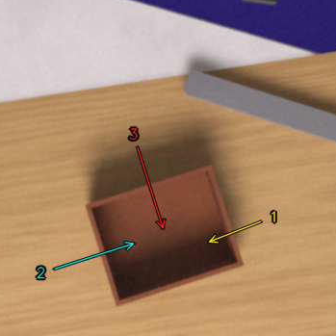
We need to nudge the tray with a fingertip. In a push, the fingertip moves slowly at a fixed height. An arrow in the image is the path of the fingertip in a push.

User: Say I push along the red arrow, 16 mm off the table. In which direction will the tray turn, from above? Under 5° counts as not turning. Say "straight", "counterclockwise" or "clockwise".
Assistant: straight
